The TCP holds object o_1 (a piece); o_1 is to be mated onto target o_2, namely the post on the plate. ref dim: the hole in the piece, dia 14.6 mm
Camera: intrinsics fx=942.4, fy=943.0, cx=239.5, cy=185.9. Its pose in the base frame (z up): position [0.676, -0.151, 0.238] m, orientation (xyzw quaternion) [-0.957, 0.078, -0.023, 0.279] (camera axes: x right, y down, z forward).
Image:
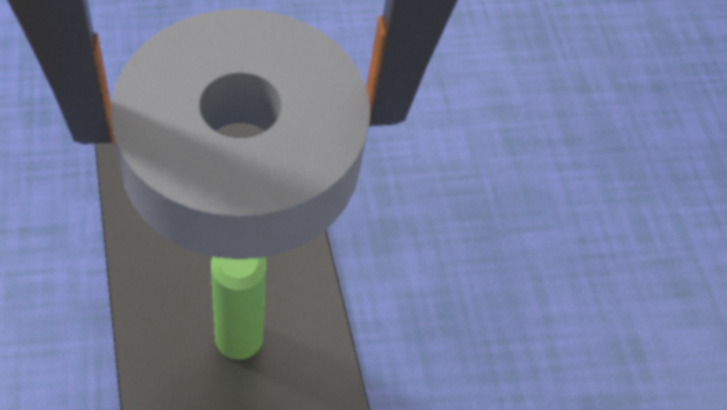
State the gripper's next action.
It's lined up and straight, so guide it straight on.
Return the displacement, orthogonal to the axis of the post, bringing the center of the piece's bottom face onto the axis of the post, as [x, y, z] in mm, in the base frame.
[-0.3, -0.1, 0.0]
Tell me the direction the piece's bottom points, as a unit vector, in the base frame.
[0.00, 0.00, -1.00]
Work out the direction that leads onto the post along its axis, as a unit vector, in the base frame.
[0.00, 0.00, -1.00]
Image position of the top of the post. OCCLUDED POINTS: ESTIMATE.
(238, 260)
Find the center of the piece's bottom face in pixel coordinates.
(240, 154)
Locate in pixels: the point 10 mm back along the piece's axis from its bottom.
(240, 122)
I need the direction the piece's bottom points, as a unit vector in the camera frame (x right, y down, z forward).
[0.00, 0.54, 0.84]
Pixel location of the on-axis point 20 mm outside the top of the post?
(238, 215)
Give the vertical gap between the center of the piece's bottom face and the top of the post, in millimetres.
42.6
